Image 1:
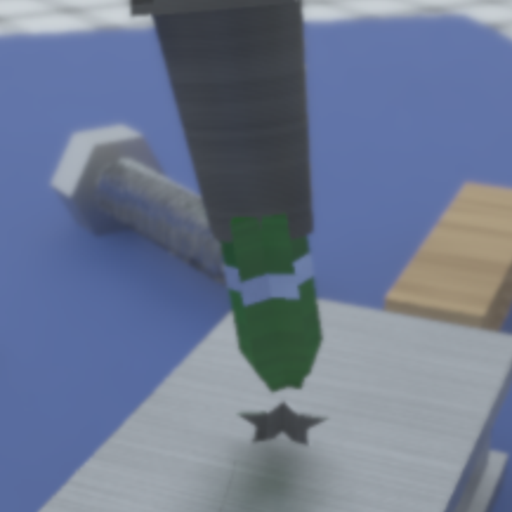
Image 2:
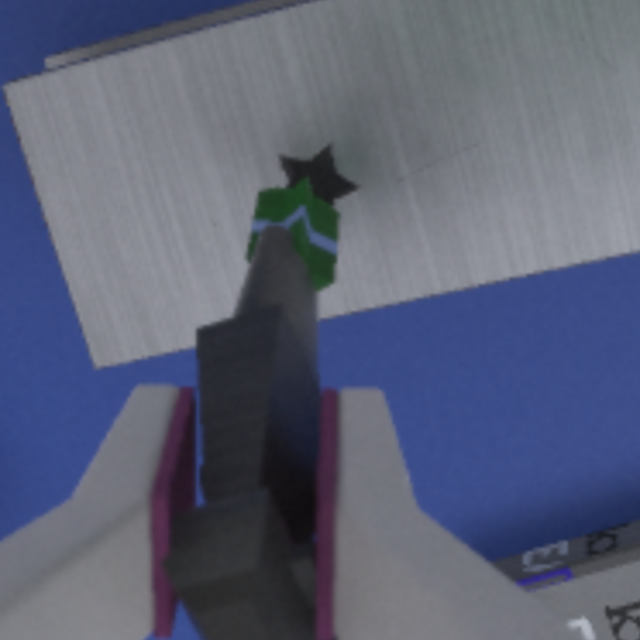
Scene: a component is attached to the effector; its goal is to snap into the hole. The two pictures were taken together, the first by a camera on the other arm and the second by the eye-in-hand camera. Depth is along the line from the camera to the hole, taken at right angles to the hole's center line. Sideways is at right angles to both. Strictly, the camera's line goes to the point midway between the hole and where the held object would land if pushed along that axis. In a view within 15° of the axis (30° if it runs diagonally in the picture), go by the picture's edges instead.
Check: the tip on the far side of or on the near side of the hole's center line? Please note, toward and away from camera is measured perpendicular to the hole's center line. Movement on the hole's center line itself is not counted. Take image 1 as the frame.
Far side
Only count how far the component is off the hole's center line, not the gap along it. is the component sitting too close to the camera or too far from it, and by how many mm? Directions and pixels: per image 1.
too far from the camera, 1.4 mm
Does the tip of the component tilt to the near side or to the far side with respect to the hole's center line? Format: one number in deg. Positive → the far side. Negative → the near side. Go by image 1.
-1
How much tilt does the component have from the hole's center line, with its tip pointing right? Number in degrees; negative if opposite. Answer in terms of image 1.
10
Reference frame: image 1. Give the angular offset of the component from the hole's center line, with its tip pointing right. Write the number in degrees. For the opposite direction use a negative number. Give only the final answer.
10
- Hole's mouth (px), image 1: (282, 423)
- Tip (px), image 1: (286, 381)
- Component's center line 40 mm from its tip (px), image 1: (229, 30)
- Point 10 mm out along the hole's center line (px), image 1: (285, 344)
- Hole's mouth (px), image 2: (314, 185)
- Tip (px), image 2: (297, 200)
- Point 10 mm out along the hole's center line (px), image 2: (302, 208)
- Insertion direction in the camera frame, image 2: [0.10, -0.36, 0.93]
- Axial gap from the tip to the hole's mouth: 4.6 mm
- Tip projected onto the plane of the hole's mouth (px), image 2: (303, 189)
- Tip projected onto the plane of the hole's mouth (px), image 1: (284, 417)
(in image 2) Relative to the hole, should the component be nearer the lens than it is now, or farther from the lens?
Nearer
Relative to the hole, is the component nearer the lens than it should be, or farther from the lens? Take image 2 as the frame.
Farther
